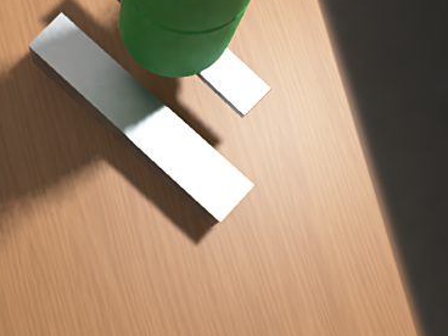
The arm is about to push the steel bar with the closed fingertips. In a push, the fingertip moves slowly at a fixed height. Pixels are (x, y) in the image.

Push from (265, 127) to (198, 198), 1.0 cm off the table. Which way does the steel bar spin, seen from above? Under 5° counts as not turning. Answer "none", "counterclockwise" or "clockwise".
clockwise
